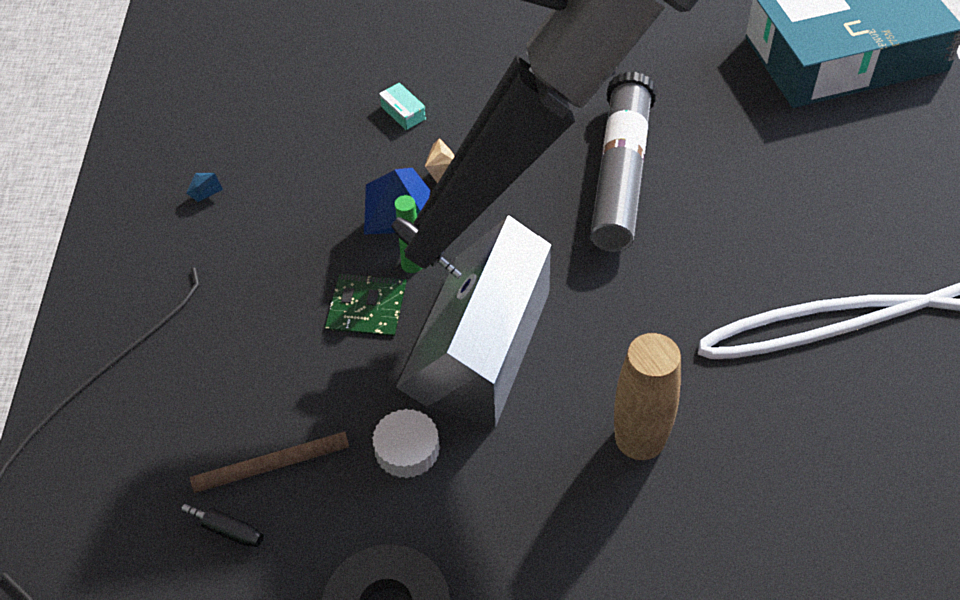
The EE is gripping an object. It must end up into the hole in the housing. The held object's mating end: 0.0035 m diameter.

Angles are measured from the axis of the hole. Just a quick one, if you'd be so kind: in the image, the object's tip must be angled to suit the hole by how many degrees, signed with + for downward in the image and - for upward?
-6°
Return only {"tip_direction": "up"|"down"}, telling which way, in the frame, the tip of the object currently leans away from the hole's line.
{"tip_direction": "down"}
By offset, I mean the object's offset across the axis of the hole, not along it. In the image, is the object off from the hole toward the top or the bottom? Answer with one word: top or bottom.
top
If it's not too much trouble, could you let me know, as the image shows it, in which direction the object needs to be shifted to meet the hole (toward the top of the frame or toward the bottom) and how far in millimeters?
Toward the bottom of the frame, 2.2 mm
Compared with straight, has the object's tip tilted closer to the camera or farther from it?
Closer to the camera.
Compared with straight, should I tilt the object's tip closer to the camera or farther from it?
Farther from the camera.
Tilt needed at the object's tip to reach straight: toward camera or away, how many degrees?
Away, 19°
